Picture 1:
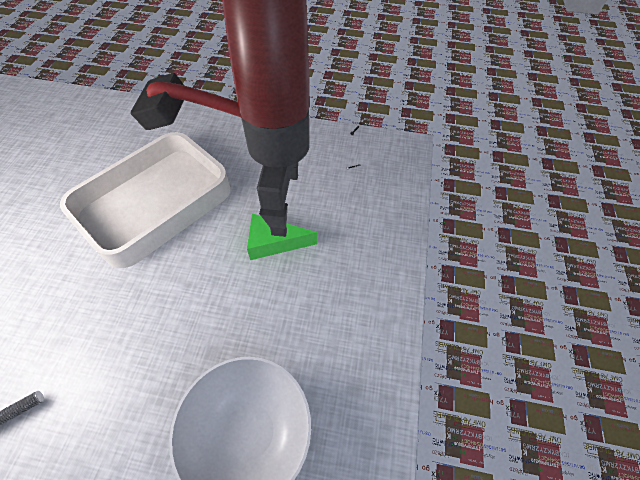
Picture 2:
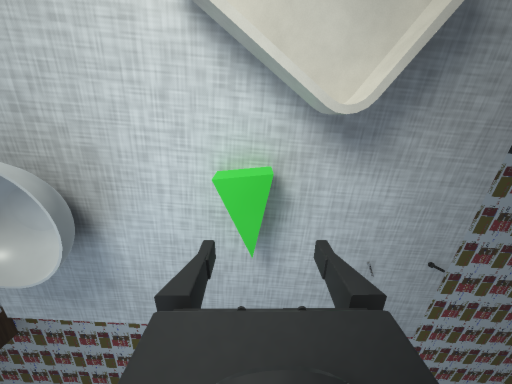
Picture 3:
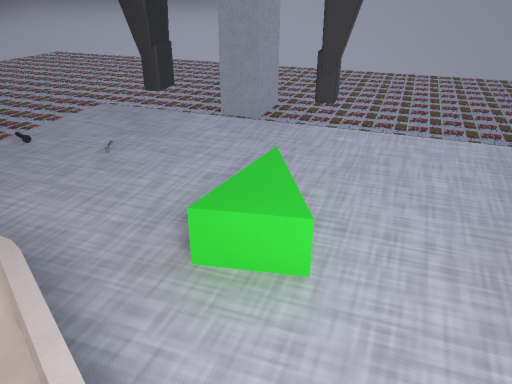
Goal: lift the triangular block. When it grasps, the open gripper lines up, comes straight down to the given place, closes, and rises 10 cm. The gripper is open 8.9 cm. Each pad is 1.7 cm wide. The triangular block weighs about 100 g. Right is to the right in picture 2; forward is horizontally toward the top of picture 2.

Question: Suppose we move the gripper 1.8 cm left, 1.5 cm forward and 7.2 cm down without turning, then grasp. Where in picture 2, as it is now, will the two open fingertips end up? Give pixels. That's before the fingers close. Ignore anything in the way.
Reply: (210, 202) and (284, 202)

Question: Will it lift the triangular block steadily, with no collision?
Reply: Yes.

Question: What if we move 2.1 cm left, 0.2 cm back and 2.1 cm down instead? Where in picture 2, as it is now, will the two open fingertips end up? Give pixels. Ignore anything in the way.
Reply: (198, 238) and (287, 238)

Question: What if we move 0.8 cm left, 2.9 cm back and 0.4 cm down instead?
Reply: (209, 272) and (301, 272)

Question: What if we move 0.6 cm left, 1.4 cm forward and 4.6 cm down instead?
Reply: (216, 212) and (298, 212)

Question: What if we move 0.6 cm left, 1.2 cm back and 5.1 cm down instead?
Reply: (218, 230) and (295, 230)
